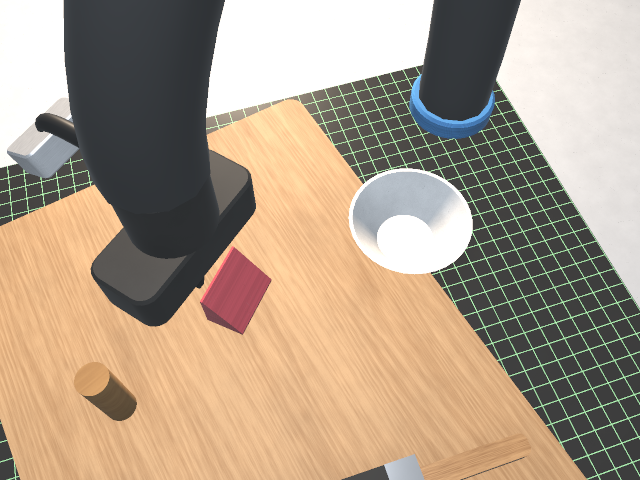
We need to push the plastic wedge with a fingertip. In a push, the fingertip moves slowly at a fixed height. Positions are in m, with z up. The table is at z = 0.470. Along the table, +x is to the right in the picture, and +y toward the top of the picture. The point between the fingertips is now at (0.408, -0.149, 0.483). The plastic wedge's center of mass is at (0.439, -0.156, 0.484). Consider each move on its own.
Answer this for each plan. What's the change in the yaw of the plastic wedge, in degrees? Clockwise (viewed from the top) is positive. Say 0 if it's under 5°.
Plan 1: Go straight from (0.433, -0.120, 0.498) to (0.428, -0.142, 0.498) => 0
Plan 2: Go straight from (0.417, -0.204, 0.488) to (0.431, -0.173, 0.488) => 0
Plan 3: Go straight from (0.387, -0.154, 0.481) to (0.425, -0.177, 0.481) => -21
